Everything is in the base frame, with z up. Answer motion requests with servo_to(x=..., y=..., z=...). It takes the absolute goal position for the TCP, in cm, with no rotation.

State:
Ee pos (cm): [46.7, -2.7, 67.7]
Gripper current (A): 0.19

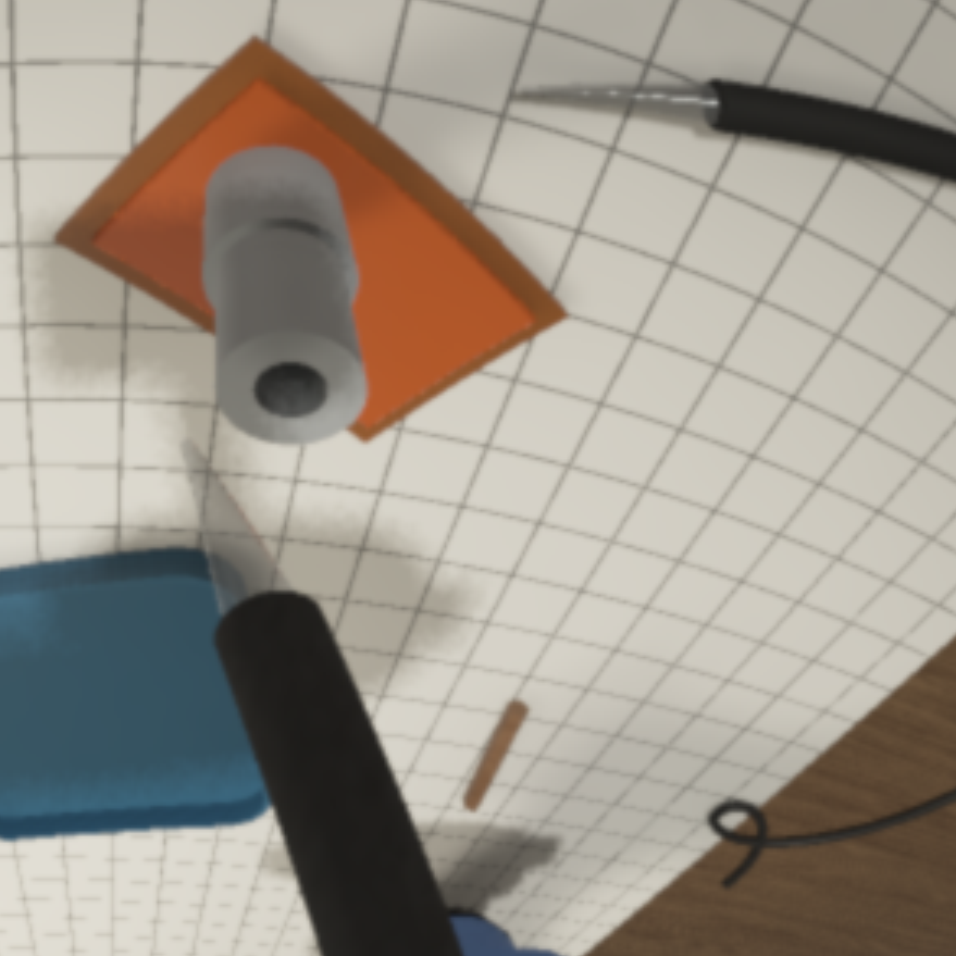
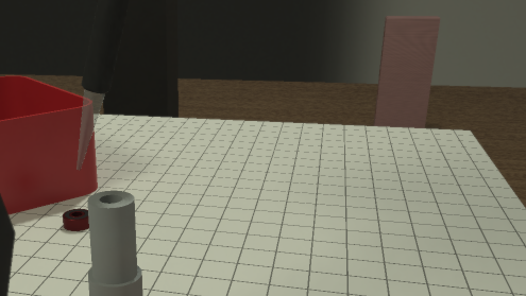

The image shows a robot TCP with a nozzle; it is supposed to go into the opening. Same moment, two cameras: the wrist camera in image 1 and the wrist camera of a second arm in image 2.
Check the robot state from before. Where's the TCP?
[46.7, -2.7, 67.7]

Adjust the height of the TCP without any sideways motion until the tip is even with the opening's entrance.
servo_to(x=46.7, y=-2.7, z=66.4)

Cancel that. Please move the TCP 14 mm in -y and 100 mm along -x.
servo_to(x=36.7, y=-4.1, z=67.7)
